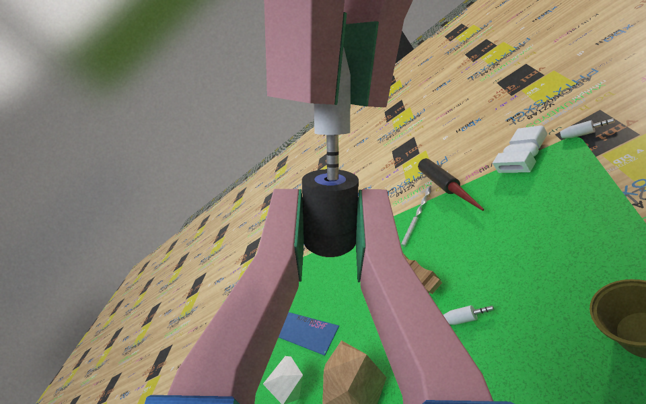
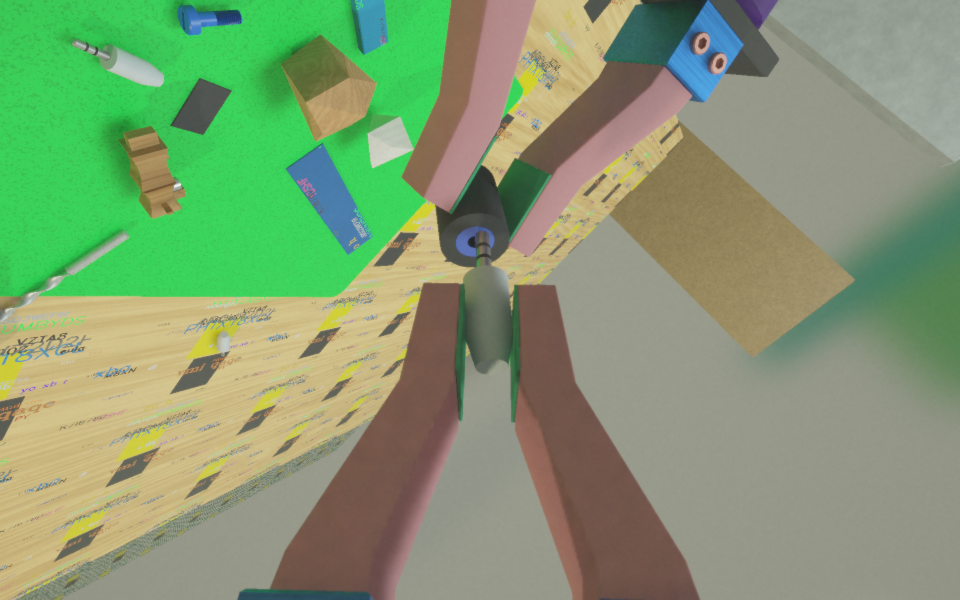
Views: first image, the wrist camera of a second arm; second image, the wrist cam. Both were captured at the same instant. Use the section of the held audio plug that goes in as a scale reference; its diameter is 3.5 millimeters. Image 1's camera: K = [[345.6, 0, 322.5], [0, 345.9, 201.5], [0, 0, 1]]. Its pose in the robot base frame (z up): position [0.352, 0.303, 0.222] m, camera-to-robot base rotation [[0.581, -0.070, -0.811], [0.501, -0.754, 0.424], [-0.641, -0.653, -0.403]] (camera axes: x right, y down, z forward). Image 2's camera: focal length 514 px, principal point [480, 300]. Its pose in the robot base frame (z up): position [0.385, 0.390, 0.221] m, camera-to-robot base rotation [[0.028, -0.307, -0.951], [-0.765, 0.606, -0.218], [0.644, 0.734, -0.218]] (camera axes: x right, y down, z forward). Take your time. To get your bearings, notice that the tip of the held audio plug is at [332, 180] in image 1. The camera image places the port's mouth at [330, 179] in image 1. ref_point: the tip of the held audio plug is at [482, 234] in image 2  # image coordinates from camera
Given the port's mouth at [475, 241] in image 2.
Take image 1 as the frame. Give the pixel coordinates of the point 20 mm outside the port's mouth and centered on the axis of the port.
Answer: [330, 113]

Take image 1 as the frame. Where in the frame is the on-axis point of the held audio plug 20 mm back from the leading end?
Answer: [332, 111]

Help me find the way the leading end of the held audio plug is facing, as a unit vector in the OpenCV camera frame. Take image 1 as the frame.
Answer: [0.02, 0.95, 0.30]

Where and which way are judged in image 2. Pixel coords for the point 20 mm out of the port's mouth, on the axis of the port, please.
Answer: [486, 300]

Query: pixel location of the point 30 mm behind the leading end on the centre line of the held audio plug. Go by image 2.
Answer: [489, 340]

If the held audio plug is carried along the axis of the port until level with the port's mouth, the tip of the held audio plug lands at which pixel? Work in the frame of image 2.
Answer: [481, 231]

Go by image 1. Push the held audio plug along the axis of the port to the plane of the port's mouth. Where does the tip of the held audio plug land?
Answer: [332, 183]

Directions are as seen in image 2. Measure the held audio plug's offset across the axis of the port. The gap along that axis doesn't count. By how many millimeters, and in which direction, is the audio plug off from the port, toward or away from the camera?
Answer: 2.9 mm toward the camera

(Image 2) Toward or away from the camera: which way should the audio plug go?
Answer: Away from the camera

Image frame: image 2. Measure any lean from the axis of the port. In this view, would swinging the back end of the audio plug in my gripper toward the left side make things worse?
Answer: Yes

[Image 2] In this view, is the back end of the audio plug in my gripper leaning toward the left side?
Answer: Yes

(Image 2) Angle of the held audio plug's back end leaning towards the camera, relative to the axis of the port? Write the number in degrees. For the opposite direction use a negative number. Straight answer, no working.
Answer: -6.7

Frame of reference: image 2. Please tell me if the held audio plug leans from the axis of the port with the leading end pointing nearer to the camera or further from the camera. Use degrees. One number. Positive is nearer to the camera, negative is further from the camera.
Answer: 6.7

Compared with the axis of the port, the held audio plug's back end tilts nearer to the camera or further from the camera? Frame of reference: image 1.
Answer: further

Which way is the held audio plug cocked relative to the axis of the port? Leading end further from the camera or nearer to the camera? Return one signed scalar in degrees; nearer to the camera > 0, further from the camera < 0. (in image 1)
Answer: 8.6
